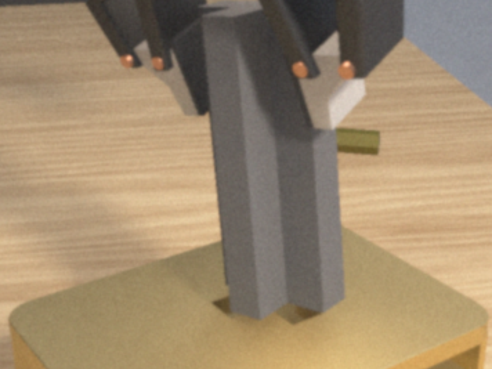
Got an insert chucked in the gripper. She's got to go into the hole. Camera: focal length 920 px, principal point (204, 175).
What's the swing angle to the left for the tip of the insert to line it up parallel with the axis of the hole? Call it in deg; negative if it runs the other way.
5
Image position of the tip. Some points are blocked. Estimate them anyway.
(283, 291)
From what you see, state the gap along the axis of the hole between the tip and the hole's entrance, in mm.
4.2 mm
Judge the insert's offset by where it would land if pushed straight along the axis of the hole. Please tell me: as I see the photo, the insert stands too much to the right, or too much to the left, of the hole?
Too much to the right
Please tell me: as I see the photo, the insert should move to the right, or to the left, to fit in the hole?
To the left
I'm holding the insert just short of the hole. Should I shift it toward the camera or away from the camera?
I should shift it away from the camera.
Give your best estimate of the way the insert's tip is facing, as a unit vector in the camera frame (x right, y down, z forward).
[0.10, 0.95, 0.31]
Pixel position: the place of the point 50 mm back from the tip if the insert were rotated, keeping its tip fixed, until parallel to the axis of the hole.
(285, 154)
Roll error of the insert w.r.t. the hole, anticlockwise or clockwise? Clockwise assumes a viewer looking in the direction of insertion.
anticlockwise
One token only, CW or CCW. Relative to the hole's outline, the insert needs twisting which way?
CW
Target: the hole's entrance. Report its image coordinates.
(270, 292)
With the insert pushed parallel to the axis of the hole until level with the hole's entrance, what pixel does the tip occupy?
(283, 302)
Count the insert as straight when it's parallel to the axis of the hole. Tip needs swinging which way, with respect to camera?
Away from the camera.
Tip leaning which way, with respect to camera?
Toward the camera.
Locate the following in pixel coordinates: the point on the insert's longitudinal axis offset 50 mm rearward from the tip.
(272, 149)
